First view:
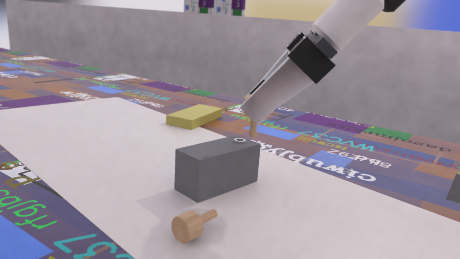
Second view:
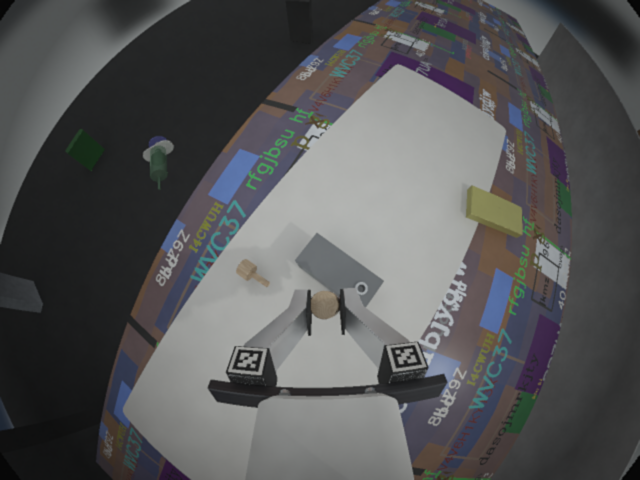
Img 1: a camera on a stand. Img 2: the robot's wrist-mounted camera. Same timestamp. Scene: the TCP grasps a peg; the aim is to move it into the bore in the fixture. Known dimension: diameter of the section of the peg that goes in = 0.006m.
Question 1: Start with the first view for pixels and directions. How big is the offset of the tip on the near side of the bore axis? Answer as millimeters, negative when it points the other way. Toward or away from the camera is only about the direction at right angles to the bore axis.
25

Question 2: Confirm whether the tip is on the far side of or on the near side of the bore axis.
near side

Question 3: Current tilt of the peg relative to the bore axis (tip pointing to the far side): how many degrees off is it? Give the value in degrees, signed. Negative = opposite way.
10

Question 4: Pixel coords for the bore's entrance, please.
(239, 139)

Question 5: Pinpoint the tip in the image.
(252, 136)

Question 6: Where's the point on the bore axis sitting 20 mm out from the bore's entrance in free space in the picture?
(241, 117)

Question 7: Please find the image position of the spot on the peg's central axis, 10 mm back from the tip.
(253, 124)

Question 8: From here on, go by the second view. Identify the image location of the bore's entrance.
(361, 288)

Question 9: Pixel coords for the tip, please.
(332, 304)

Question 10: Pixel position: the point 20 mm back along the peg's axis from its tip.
(327, 304)

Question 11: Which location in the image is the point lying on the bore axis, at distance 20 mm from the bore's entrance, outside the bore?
(365, 286)

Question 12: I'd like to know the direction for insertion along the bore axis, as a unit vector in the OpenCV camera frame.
[0.02, 0.28, 0.96]

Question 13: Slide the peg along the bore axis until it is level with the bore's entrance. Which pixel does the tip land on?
(331, 304)

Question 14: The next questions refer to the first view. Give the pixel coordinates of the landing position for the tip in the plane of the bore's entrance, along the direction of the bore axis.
(251, 150)

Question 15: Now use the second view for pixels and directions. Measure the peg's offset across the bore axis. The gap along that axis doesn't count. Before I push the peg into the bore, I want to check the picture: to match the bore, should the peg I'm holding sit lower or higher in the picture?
higher

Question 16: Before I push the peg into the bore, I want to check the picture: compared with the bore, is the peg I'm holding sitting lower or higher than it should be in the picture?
lower
